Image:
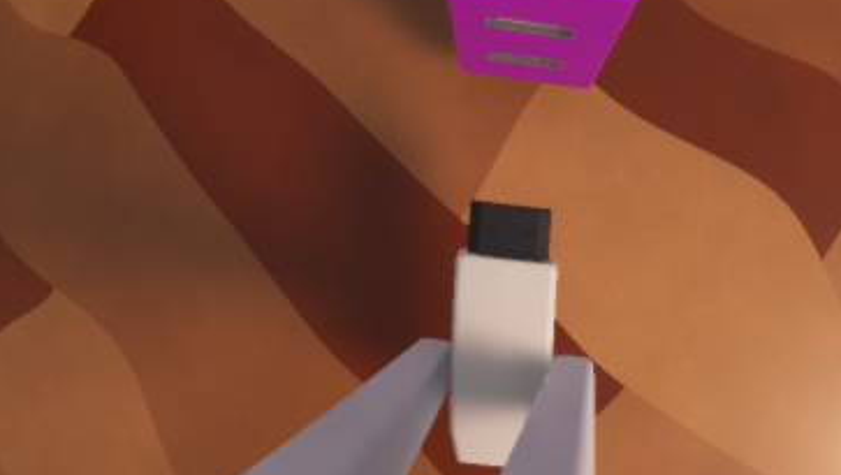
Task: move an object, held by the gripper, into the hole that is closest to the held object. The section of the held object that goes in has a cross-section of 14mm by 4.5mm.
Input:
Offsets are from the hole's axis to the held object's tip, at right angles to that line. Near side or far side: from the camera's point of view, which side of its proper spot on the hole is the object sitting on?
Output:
Near side
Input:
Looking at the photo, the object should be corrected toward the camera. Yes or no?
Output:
No
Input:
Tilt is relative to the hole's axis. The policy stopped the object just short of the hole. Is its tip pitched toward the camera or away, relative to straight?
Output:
Its tip is pitched toward the camera.
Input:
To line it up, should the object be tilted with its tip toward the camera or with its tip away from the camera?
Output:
Tilt it 8° with its tip away from the camera.
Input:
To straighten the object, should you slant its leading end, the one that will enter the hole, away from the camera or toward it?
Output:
away
